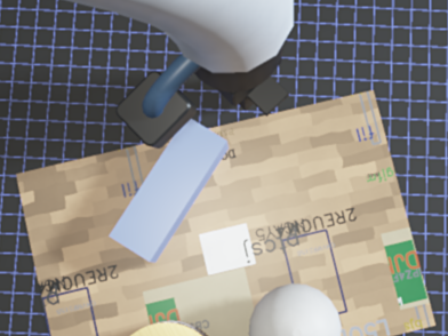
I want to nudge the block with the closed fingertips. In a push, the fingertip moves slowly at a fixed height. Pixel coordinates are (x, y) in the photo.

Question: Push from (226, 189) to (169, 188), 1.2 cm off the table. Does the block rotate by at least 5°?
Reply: Yes
